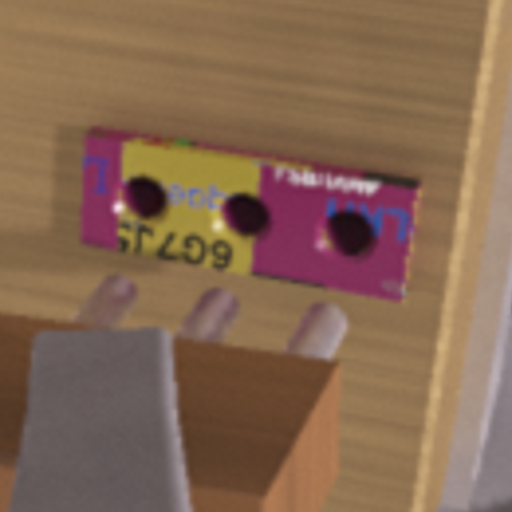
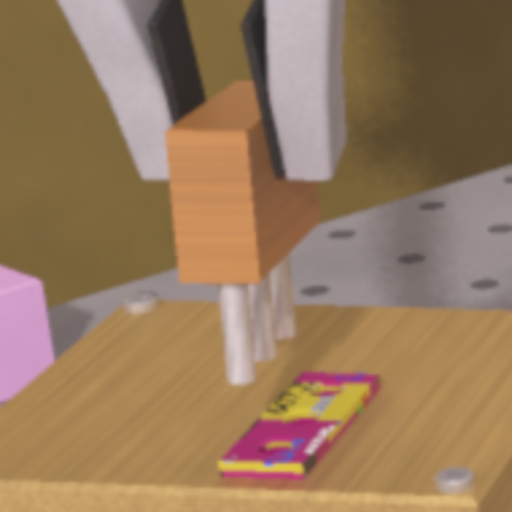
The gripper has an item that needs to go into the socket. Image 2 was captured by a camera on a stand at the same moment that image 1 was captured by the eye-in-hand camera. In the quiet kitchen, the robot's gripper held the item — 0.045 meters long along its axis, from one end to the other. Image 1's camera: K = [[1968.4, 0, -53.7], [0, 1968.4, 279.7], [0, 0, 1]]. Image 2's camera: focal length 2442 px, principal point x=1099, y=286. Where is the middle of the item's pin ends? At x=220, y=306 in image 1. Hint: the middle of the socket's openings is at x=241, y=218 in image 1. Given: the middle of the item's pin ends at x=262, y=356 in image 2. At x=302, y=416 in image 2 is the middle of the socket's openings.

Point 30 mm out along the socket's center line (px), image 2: x=282, y=255
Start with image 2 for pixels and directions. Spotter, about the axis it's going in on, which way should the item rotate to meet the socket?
Clockwise
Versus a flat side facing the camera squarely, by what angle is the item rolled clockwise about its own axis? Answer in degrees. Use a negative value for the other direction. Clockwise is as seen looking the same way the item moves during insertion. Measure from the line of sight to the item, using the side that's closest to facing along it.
18
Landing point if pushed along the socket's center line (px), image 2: x=270, y=416
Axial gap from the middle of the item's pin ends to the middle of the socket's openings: 0.0114 m
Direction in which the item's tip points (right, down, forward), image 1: [0.42, -0.44, 0.79]
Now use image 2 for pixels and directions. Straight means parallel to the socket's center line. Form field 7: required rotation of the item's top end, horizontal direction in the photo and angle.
Left, 2°
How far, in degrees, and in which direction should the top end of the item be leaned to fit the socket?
2° to the left
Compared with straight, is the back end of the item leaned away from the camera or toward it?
Away from the camera
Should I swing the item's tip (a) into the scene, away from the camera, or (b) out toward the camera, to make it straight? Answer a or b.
a
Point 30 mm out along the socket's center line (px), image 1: x=174, y=344
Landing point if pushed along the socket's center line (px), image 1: x=243, y=260
